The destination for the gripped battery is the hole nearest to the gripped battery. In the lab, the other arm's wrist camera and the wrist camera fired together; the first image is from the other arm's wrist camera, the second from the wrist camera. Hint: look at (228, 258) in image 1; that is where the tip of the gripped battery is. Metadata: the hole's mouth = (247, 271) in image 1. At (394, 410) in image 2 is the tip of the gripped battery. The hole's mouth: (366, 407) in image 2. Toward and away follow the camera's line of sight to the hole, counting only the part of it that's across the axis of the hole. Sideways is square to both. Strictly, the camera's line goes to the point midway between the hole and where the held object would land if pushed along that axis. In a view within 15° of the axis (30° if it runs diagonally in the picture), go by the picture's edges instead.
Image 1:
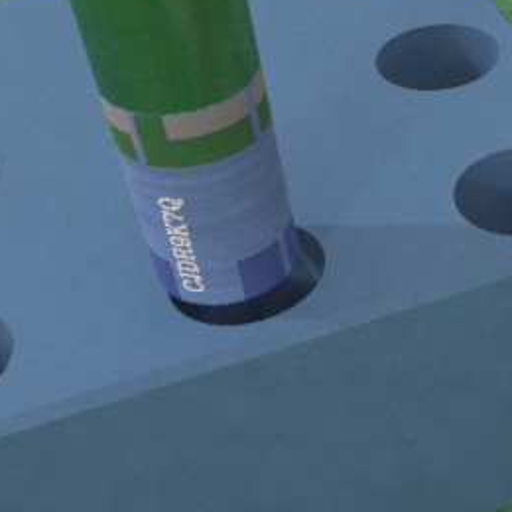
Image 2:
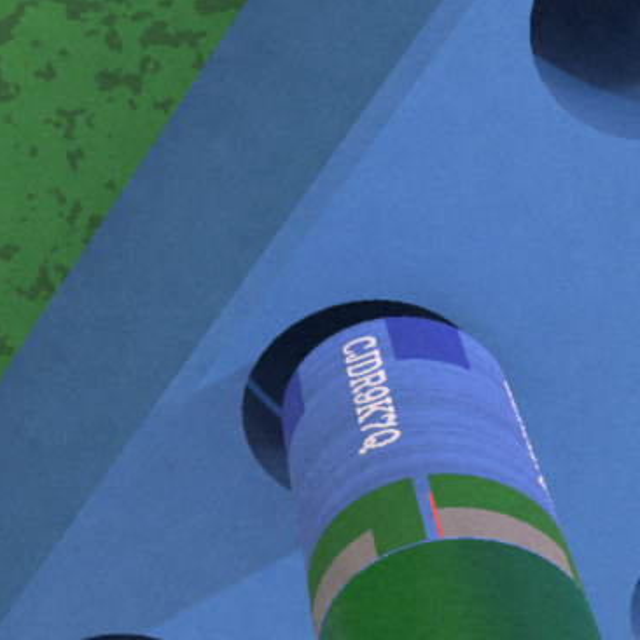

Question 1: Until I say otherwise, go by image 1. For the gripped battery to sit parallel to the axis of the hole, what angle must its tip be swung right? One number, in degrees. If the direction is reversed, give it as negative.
2
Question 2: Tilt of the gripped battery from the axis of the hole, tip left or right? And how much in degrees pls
Left, 2°
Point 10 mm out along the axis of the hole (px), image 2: (384, 465)
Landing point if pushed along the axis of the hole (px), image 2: (390, 397)
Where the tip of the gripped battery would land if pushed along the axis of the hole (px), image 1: (232, 269)
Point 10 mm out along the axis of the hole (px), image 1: (232, 220)
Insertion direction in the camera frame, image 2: [0.07, -0.44, 0.90]
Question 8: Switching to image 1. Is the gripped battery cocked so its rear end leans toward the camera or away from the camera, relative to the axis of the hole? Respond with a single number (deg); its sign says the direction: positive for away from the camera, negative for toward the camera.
-1
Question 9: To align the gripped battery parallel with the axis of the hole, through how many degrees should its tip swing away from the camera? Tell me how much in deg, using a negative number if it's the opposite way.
-1
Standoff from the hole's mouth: 2.3 mm
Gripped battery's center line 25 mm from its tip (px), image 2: (437, 577)
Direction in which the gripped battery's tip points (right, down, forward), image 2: [0.10, -0.45, 0.88]
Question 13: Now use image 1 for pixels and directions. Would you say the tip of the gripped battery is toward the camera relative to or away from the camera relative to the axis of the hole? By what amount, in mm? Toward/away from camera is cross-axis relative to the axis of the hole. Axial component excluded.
Away, 1.3 mm
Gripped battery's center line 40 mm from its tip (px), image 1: (168, 26)
